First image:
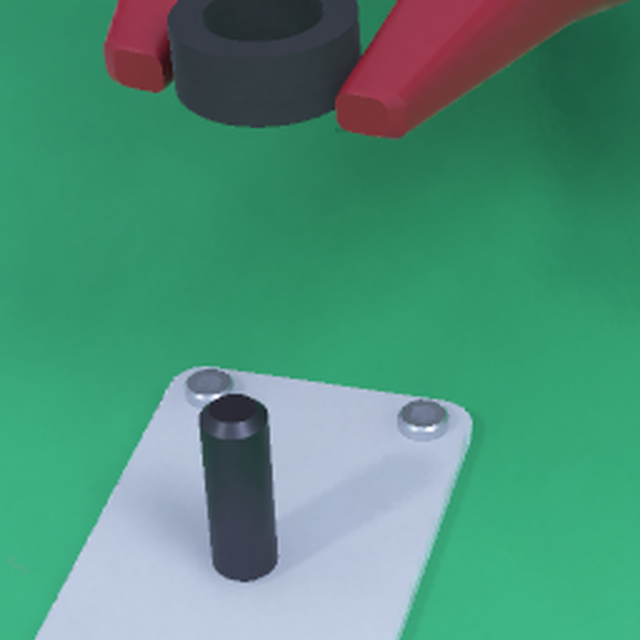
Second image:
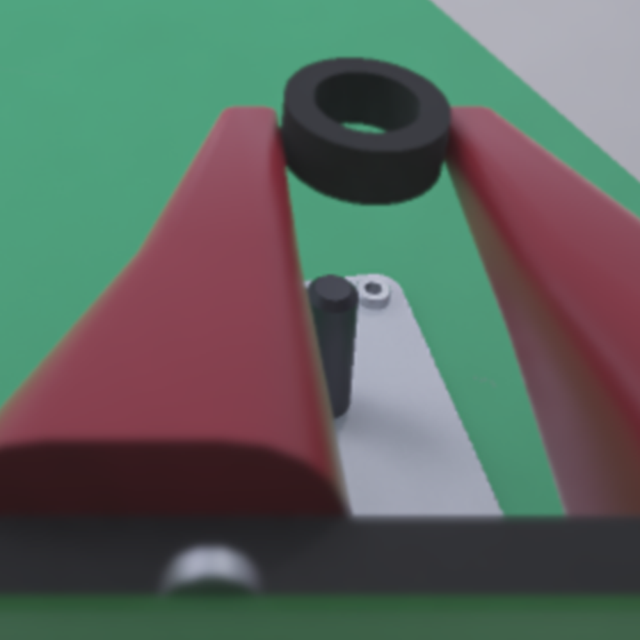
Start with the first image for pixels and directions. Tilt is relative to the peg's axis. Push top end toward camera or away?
toward

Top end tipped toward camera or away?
away

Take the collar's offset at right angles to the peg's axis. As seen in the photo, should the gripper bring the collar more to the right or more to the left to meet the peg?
It should bring it more to the left.

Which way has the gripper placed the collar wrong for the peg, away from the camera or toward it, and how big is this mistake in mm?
Away from the camera, 11.1 mm.

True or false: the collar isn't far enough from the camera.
False
